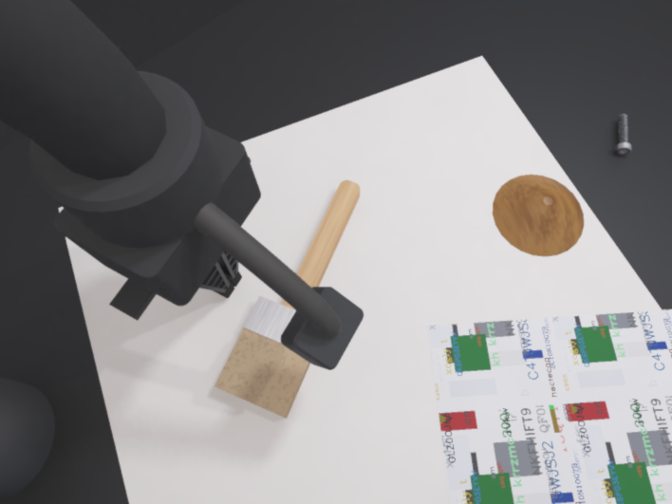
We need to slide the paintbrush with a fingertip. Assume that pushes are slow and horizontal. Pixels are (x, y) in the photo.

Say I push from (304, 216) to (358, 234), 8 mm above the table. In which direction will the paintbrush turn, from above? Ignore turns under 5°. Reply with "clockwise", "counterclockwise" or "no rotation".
clockwise
